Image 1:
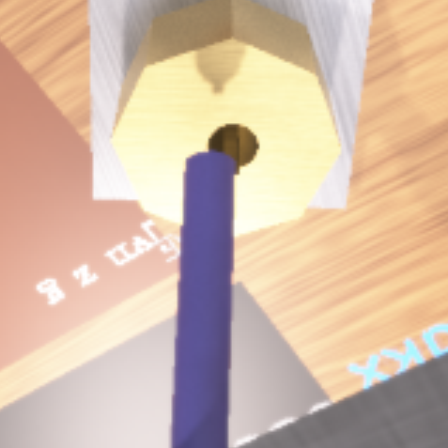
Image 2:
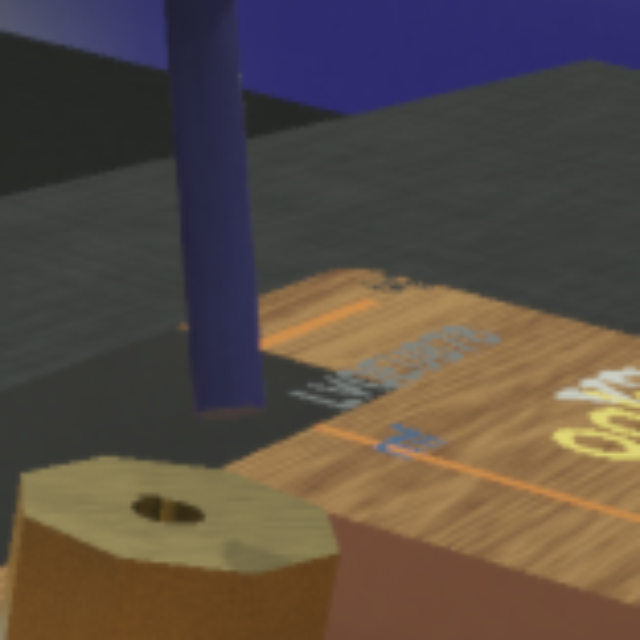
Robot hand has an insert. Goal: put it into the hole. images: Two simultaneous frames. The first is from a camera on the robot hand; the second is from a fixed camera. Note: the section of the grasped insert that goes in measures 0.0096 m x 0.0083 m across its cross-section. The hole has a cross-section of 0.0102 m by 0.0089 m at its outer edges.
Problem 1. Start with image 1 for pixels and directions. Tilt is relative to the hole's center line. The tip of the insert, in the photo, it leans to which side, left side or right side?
right
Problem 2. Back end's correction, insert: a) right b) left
a
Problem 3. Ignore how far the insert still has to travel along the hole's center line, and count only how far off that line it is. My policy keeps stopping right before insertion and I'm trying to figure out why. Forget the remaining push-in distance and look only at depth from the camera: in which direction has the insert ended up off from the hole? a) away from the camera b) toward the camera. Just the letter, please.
b
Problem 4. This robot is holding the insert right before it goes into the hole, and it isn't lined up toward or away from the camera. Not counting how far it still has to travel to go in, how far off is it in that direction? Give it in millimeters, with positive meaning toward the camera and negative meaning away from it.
+3.6 mm
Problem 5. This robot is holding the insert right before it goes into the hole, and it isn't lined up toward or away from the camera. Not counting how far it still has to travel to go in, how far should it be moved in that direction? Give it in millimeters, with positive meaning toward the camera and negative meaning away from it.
-3.6 mm
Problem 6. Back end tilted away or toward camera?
away
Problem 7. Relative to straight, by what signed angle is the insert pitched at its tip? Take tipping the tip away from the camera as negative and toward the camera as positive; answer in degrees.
+29°
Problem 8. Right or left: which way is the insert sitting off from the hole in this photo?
left
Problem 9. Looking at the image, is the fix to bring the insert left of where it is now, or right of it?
The fix is to bring it right.
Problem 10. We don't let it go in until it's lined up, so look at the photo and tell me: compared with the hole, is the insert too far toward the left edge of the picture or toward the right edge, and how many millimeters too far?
Toward the left edge, 3.8 mm
